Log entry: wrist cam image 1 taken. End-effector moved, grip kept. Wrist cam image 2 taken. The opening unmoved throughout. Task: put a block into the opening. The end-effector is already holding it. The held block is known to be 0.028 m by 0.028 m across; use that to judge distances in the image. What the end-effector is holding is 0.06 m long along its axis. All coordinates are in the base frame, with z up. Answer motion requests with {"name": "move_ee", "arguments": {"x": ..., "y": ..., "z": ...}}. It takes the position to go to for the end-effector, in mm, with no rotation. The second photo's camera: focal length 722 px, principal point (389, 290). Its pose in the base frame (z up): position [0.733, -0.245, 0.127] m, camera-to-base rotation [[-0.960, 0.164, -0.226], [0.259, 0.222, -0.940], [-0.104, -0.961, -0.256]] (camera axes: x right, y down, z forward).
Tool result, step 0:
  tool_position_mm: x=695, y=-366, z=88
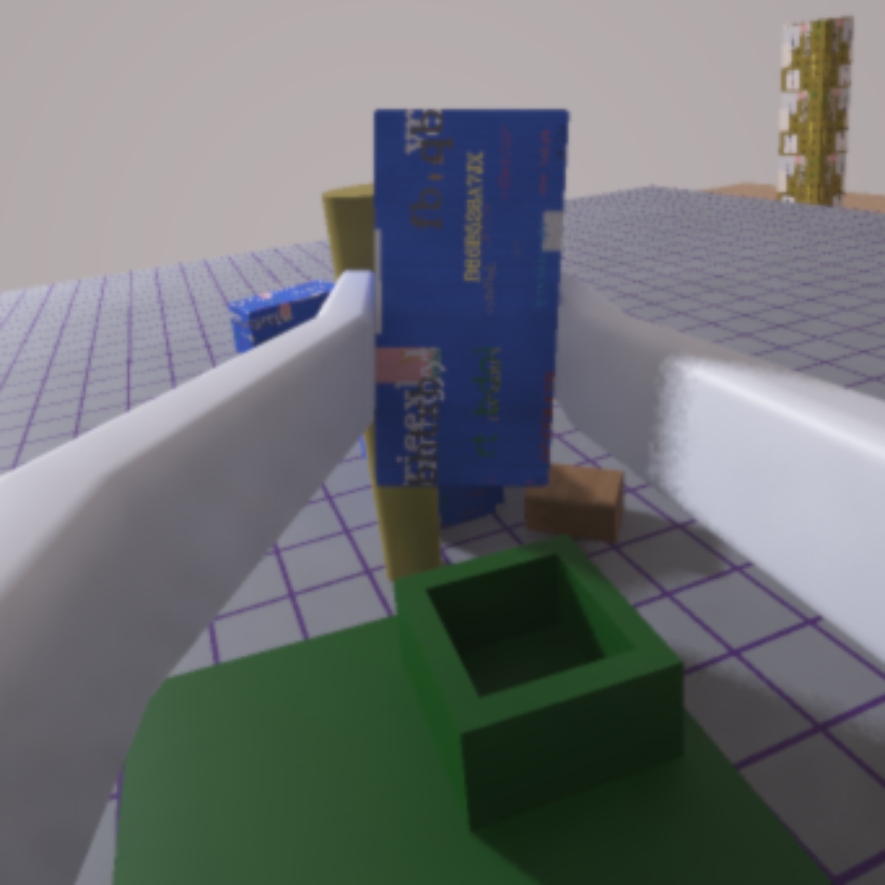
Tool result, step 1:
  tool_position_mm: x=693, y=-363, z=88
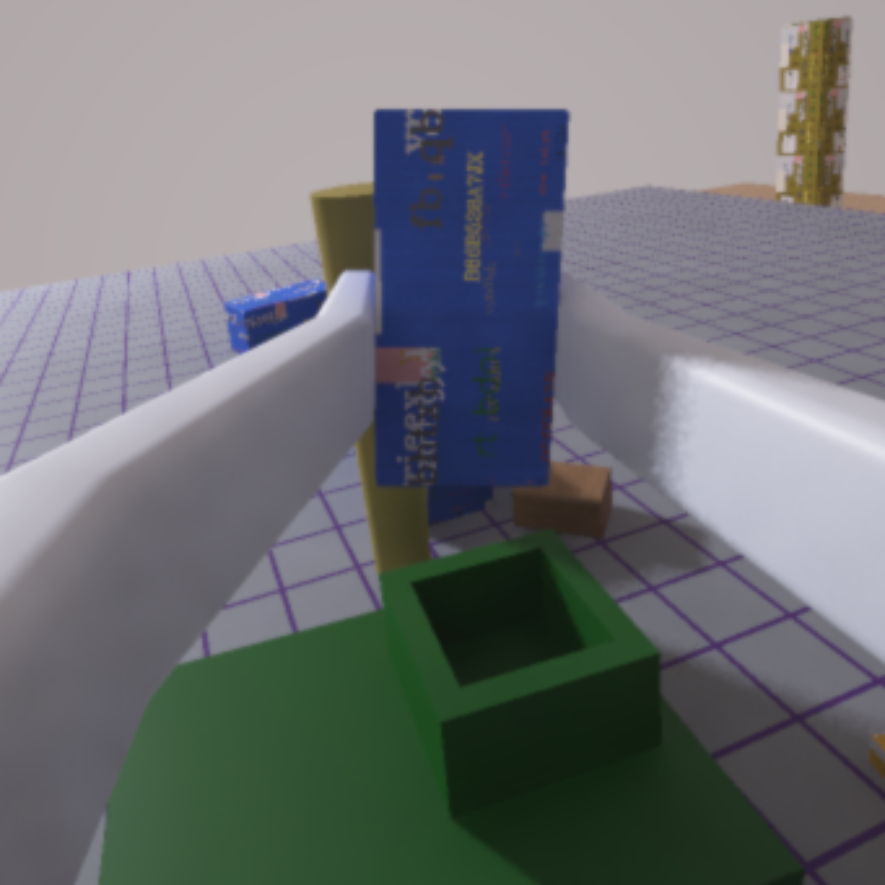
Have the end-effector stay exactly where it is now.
{"name": "move_ee", "arguments": {"x": 693, "y": -363, "z": 88}}
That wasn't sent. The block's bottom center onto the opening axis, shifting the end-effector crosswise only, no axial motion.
{"name": "move_ee", "arguments": {"x": 686, "y": -363, "z": 88}}
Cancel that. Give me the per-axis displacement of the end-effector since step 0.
x=-2, y=3, z=0
